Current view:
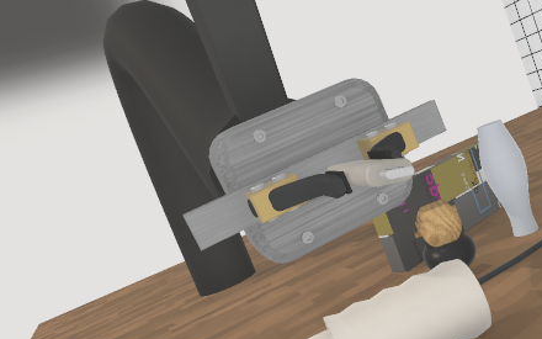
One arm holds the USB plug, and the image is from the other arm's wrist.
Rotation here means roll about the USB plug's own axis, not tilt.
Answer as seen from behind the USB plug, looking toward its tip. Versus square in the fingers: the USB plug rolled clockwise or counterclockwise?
counterclockwise
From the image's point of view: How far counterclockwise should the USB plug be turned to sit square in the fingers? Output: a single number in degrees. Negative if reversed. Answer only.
14.7
